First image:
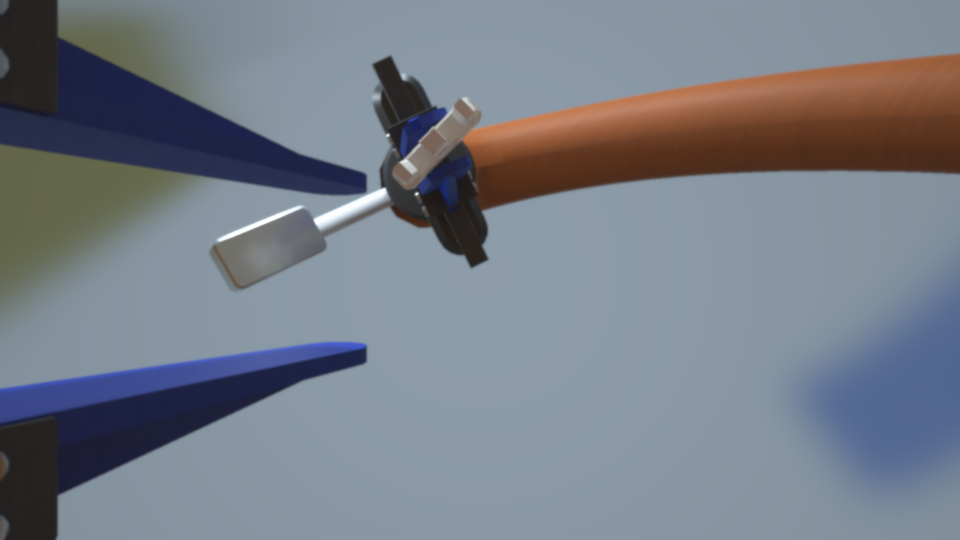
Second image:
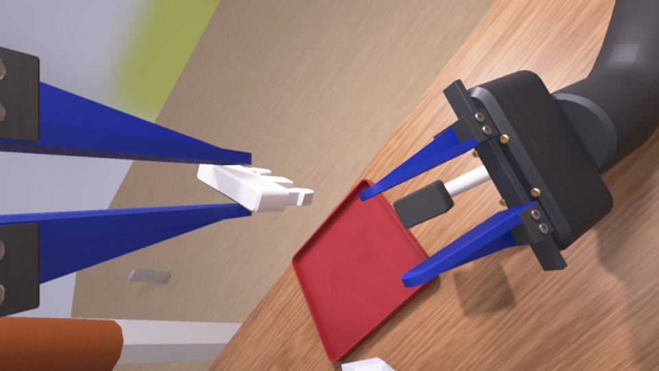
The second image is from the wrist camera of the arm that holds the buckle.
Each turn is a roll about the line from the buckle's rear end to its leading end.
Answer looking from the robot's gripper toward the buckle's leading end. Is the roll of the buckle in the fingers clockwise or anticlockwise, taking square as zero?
clockwise
